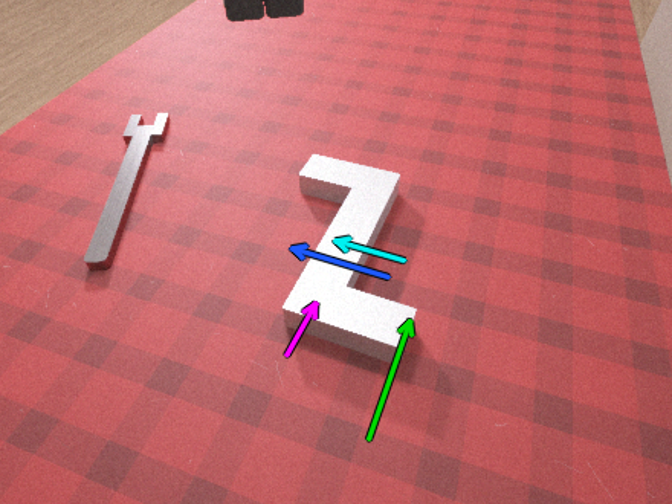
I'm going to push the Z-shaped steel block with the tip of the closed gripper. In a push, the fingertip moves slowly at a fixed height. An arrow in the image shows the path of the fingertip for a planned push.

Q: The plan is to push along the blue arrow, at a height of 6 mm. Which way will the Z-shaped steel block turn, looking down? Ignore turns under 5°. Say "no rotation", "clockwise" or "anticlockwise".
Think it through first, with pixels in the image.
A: The push goes from (388, 277) to (292, 248).
In the image, it goes mostly left.
The center of mass is at (349, 241).
The push's line passes below the center of mass.
Pushing left, below the center of mass, turns it clockwise.
Answer: clockwise
